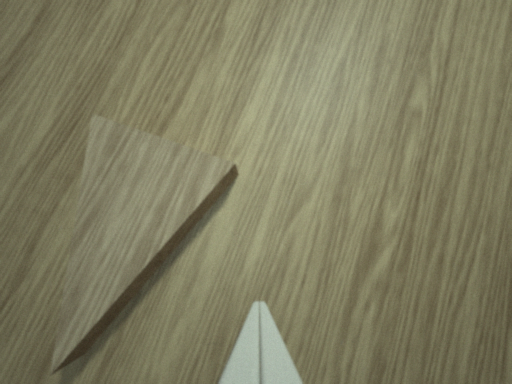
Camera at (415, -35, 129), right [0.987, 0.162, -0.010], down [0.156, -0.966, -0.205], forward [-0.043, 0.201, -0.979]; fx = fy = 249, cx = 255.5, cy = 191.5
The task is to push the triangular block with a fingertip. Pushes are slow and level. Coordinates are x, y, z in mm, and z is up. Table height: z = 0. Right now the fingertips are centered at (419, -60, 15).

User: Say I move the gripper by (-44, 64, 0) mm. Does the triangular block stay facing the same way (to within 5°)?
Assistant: No
